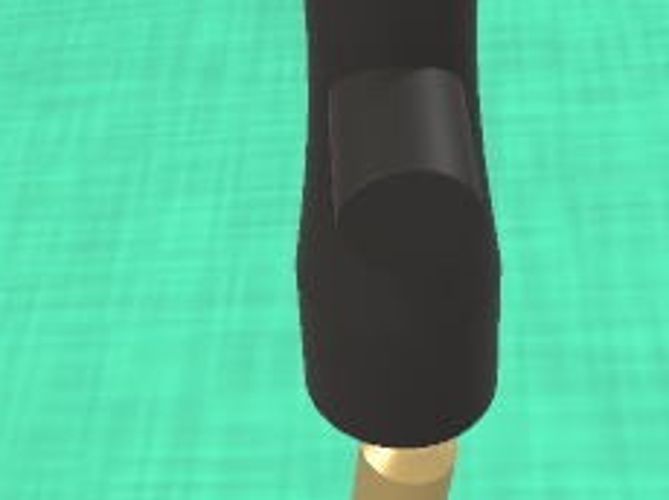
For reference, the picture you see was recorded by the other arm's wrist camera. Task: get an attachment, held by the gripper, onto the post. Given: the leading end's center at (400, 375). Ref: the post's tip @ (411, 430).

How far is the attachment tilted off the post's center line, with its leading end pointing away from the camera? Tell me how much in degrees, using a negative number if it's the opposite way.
-0.5

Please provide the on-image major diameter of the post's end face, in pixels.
57

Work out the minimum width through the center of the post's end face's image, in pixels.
45

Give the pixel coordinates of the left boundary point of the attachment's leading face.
(306, 363)

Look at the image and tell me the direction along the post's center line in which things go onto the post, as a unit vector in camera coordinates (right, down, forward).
[0.00, 0.76, 0.65]

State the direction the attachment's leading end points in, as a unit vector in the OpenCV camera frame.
[0.12, 0.78, 0.61]

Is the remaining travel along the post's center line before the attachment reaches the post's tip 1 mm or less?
no

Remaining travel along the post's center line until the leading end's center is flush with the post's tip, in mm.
4.9 mm

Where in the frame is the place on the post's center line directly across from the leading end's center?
(420, 376)

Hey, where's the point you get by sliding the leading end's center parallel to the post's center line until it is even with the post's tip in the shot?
(391, 429)

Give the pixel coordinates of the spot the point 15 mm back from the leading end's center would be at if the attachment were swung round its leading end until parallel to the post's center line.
(432, 180)
